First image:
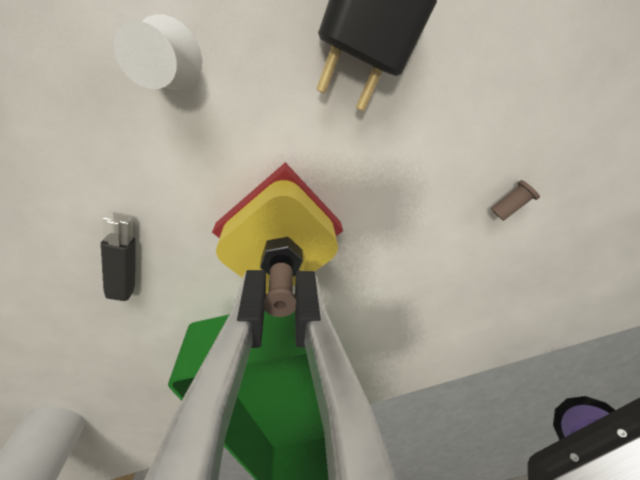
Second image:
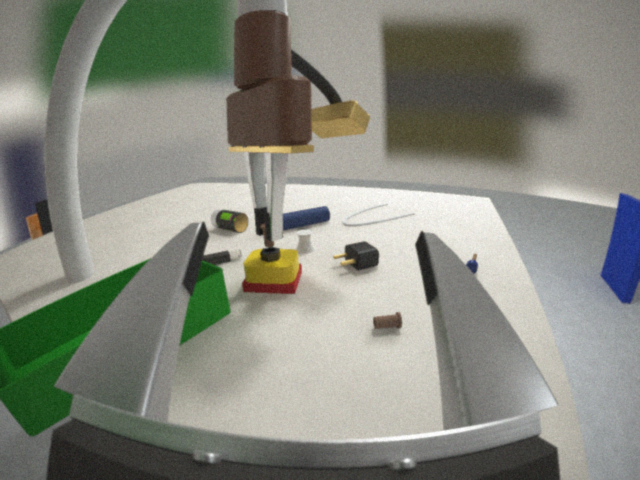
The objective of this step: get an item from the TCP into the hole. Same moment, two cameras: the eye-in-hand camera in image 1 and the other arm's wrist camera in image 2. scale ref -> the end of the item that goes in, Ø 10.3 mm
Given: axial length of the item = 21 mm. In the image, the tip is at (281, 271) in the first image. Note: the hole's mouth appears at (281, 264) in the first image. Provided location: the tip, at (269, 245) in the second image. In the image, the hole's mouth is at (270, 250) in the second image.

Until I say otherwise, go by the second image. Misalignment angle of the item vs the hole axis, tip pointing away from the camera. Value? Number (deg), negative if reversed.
0
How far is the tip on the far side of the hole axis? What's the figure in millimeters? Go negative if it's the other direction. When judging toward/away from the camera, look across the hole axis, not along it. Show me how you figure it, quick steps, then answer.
The second image: tip at (269, 245), hole at (270, 250)
The first image: tip at (281, 271), hole at (281, 264)
Let g be the gap along the axis, d the offset away from the second image's camera, and s the offset to the right in the second image
s ≈ 0.0 mm
In the second image it looks 5.1 mm out along the axis: 0.93 g + 0.38 d = 5.1
In the first image it looks 0.0 mm across the axis (right is positive): -0.88 d + 0.48 s = 0.0
Solving: g = 5.5 mm, d = 0.0 mm
Answer: 0.0
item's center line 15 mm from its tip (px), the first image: (280, 294)
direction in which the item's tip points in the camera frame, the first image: [-0.09, -0.55, 0.83]
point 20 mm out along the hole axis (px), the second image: (268, 231)
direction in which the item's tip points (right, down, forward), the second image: [0.04, 0.93, 0.35]
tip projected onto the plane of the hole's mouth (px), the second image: (270, 250)
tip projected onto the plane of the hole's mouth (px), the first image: (281, 264)
